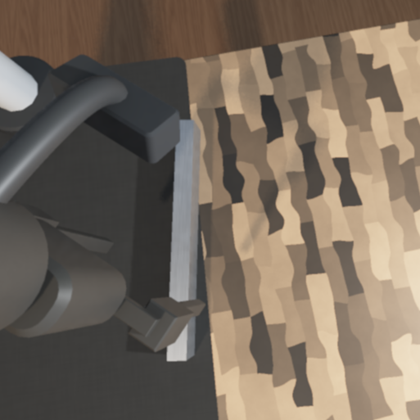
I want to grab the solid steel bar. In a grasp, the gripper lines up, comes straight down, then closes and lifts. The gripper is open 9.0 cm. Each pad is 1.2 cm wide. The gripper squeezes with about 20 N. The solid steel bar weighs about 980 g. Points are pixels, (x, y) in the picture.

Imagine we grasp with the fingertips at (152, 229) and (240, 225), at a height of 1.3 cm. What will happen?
It's held firmly, and lifts cleanly.
